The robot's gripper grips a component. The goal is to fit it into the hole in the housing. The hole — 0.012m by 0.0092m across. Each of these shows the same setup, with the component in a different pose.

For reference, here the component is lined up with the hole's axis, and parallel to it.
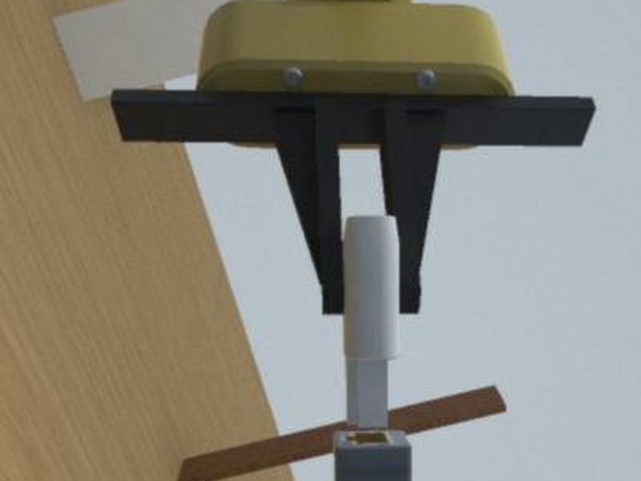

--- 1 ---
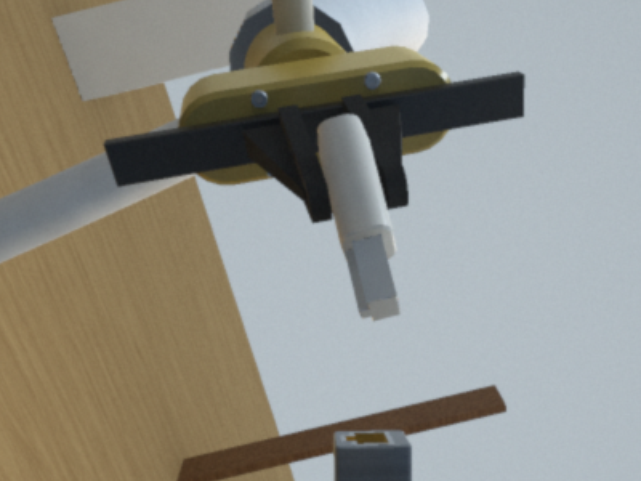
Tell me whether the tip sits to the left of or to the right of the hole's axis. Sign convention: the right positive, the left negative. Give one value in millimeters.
+3

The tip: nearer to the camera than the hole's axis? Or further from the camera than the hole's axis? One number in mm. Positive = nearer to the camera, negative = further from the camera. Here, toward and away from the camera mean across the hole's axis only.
+2

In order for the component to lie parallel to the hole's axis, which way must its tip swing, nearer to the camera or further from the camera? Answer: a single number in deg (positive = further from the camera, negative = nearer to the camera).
+23

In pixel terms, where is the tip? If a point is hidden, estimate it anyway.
(384, 309)

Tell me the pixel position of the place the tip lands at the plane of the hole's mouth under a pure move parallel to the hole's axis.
(385, 440)

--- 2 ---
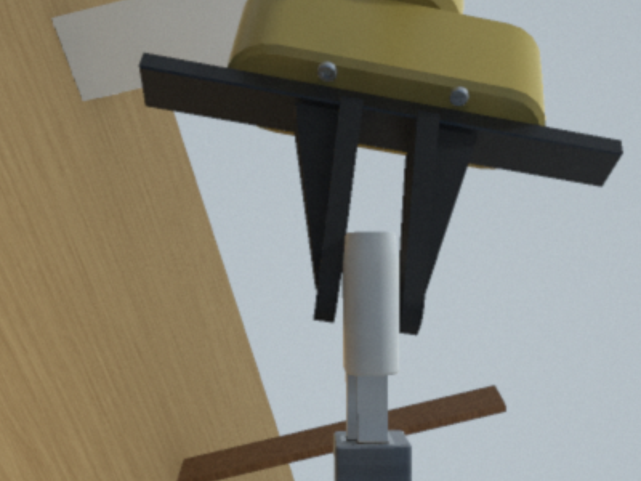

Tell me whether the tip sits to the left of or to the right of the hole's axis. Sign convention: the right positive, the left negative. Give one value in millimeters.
0

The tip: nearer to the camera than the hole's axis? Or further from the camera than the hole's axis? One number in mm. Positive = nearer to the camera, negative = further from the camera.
0

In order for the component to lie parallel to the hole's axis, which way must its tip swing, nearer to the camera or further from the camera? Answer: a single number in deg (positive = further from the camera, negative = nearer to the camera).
0

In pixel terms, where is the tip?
(371, 437)

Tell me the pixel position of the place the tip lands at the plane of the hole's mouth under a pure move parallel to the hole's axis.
(371, 438)

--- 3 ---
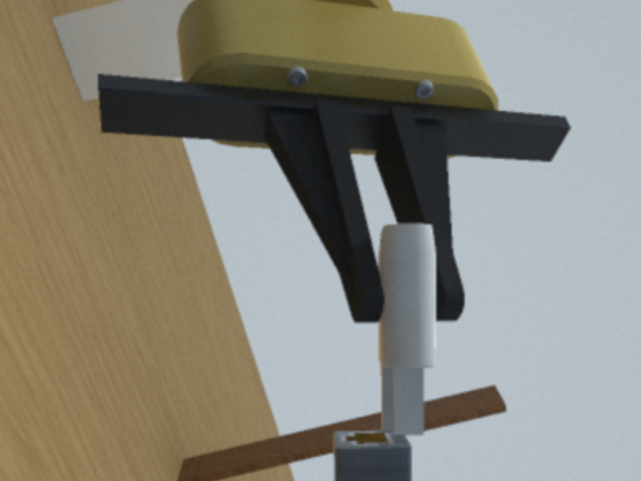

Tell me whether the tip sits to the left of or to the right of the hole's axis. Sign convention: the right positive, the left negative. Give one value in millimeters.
+8

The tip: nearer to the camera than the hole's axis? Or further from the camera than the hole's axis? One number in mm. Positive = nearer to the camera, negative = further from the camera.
0

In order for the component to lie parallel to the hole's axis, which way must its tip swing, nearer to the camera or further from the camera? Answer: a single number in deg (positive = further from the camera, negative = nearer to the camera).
0

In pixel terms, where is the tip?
(406, 430)

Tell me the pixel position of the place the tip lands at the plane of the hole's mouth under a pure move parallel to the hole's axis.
(406, 438)

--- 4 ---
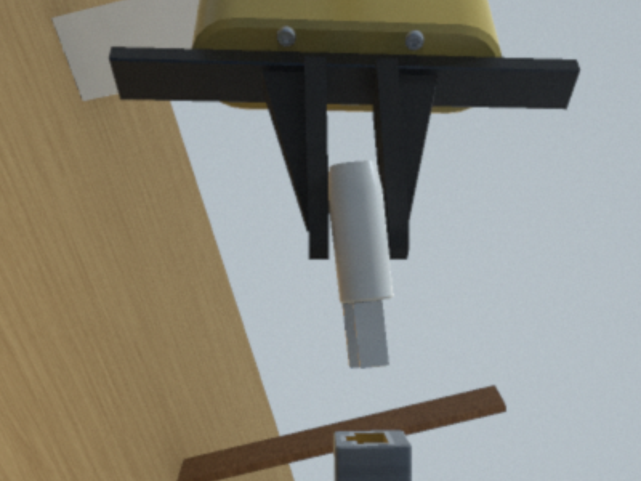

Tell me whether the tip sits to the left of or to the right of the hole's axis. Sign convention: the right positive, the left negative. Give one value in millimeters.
+1

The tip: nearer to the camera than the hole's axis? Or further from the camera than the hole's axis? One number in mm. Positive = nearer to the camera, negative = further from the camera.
-7

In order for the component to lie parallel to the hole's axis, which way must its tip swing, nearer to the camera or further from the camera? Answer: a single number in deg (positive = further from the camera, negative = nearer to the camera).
0

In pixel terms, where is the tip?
(372, 364)

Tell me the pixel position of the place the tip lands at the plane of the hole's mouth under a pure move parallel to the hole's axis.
(373, 432)

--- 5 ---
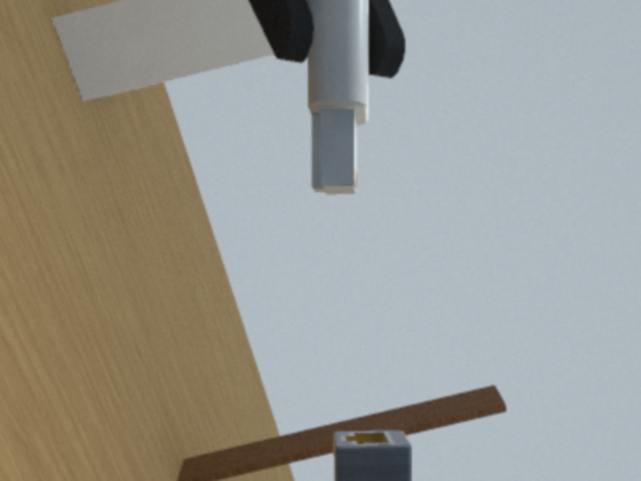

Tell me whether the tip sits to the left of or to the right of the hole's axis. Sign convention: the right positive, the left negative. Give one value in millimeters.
-6

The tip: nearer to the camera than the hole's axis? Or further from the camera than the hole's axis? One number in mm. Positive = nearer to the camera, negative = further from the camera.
+7

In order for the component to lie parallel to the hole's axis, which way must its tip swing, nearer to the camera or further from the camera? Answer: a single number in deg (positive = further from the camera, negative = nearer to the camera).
0

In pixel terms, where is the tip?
(339, 190)

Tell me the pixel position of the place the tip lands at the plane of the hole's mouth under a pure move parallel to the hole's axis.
(342, 445)

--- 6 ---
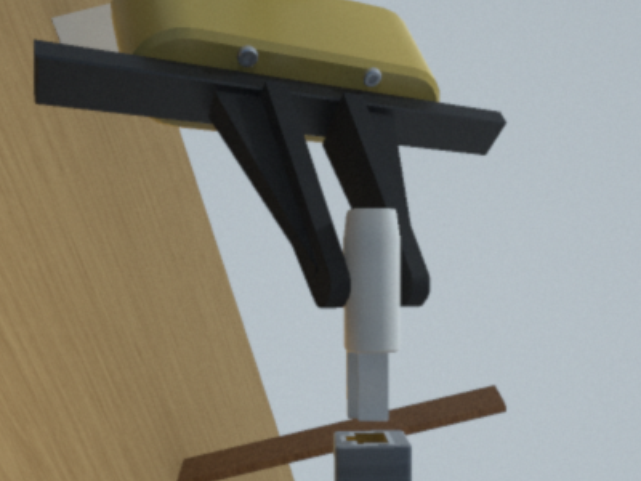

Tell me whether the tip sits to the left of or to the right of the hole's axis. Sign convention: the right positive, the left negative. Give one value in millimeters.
0

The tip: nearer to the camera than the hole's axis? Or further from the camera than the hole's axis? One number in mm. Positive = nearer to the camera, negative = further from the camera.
0

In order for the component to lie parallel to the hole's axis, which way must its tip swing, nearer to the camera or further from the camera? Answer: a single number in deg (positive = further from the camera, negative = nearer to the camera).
0

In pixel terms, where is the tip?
(371, 416)

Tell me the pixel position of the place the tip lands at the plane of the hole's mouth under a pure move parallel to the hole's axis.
(371, 437)
